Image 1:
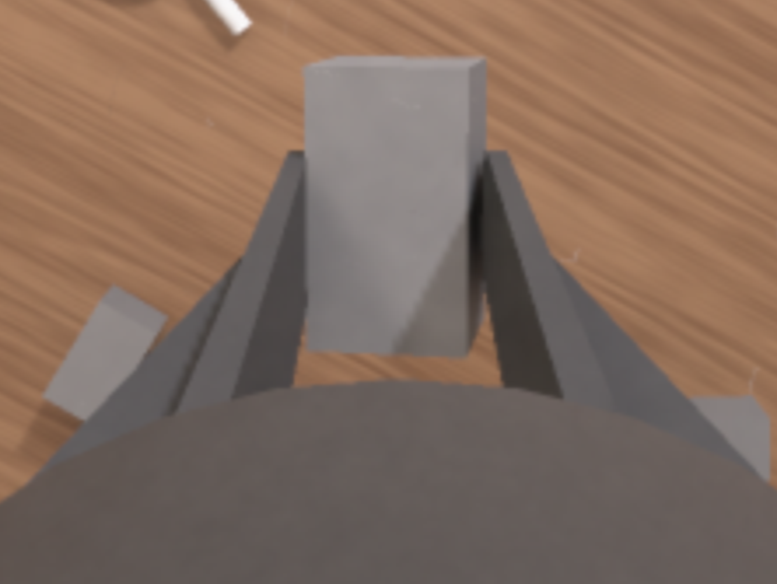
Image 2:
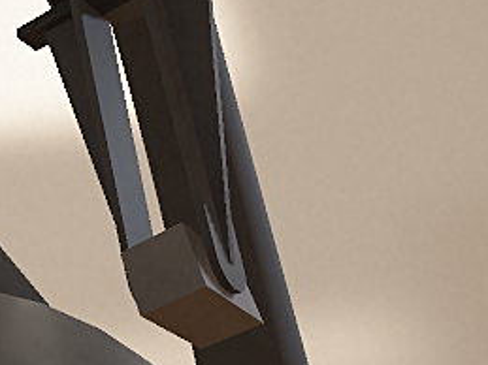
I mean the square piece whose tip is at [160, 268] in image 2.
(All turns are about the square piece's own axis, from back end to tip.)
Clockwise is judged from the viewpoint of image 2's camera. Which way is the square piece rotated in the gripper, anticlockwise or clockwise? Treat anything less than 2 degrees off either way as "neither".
Anticlockwise
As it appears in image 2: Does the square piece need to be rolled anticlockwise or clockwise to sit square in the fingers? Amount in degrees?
Clockwise, 10 degrees
